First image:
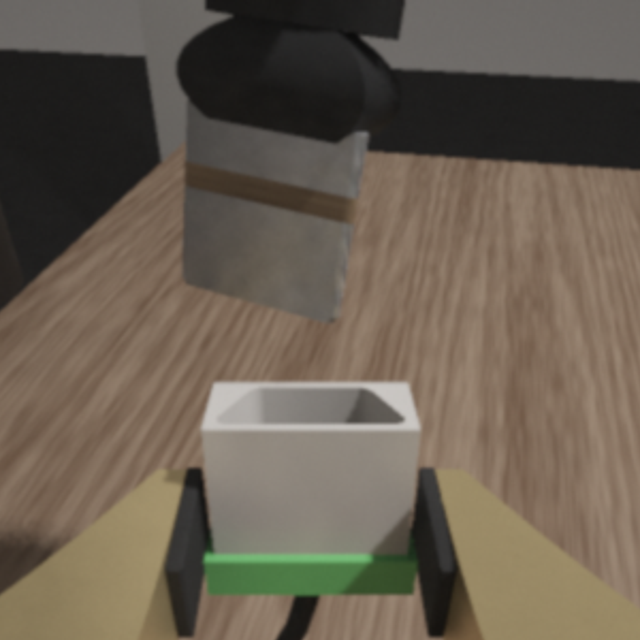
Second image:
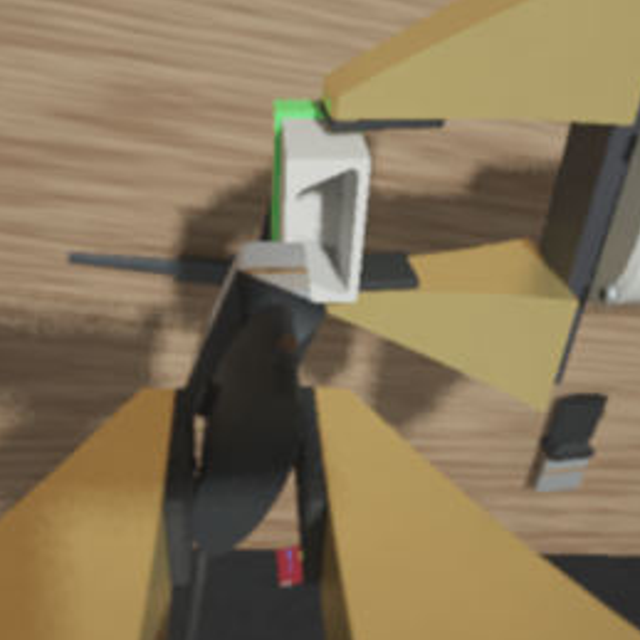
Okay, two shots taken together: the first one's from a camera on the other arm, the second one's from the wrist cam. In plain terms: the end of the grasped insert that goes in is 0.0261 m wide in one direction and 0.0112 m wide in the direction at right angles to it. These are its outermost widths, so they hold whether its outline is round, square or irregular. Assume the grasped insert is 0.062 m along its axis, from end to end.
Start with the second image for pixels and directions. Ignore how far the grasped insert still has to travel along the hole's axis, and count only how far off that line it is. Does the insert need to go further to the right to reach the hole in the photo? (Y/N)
Y
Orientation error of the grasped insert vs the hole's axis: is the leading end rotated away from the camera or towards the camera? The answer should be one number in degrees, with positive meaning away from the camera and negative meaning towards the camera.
8
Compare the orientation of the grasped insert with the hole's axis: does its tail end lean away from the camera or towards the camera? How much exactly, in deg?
towards, 8°
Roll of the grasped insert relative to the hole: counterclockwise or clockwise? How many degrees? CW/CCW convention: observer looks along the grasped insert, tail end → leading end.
clockwise, 23°
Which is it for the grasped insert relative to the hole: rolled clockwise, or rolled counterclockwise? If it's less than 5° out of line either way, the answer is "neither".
clockwise
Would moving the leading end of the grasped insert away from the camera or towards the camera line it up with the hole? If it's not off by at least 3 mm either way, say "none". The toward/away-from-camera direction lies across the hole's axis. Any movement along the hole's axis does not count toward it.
towards
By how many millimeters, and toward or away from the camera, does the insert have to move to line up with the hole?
4.5 mm toward the camera.
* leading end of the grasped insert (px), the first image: (270, 295)
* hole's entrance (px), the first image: (310, 404)
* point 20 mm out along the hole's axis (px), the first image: (310, 266)
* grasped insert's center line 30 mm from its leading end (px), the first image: (294, 67)
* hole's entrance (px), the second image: (323, 234)
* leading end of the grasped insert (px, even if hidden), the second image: (251, 292)
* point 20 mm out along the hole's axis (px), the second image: (332, 285)
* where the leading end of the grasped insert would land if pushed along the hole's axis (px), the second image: (251, 263)
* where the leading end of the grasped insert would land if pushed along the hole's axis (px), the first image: (273, 365)
